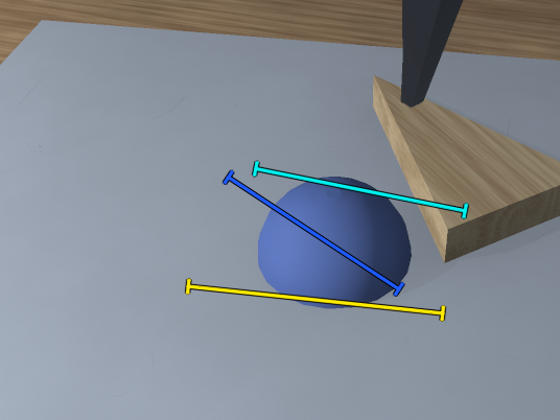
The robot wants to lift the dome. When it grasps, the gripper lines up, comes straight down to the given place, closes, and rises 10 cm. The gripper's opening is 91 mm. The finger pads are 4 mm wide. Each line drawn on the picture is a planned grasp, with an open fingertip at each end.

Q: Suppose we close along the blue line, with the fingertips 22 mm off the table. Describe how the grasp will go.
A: It slips out of the fingers as they lift.
